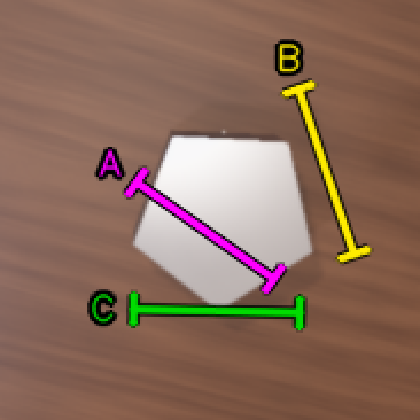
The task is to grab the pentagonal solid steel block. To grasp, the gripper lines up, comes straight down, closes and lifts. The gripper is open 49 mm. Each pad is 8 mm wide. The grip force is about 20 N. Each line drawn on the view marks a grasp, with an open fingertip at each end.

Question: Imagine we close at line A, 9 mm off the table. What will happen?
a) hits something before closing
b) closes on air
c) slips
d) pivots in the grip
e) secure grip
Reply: e
